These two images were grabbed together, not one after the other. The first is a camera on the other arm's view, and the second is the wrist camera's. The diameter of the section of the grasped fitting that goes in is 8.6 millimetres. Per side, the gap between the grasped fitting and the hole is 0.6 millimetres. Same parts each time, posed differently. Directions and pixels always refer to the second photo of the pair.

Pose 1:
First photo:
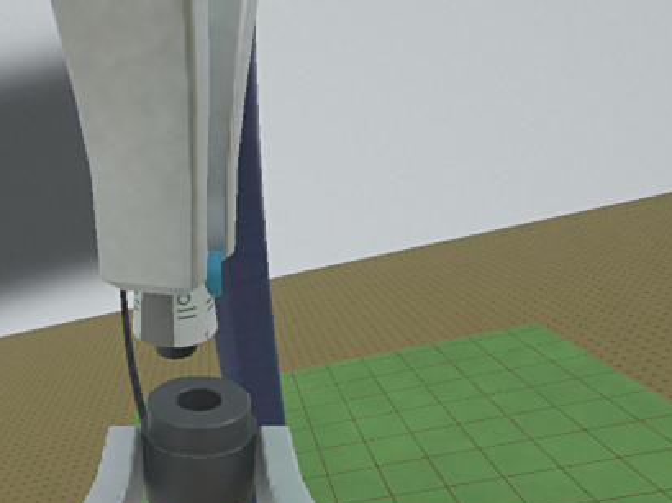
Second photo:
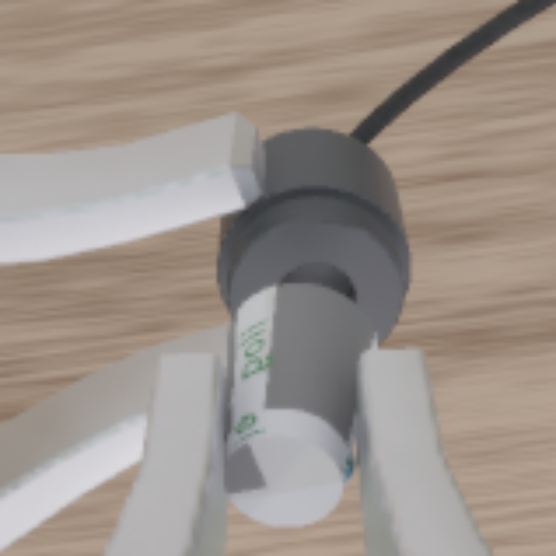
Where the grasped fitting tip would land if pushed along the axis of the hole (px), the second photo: (303, 268)

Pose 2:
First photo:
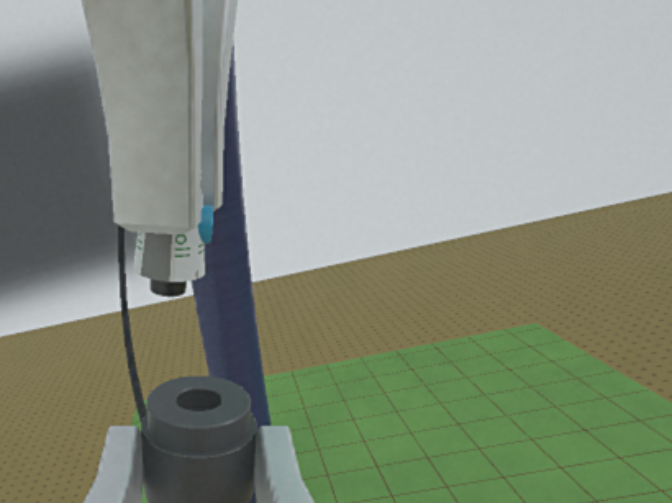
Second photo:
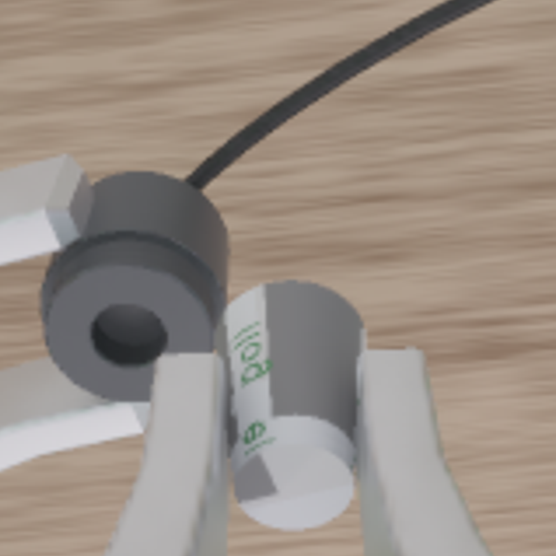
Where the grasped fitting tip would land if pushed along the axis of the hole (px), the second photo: (287, 245)
